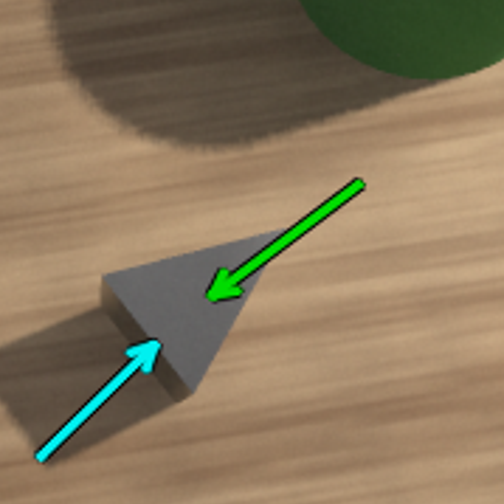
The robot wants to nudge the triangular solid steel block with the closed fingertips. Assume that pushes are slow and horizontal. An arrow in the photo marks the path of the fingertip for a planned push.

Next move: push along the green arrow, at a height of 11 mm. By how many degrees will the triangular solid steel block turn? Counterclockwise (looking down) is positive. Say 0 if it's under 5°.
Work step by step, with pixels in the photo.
The push goes from [359, 184] to [212, 295].
In the photo, it goes mostly left.
The center of mass is at [185, 312]. Projected to the push's height, it's at [181, 318].
The push's line passes through the center of mass.
Pushing left, through the center of mass, slides it with almost no turn.
Answer: 0
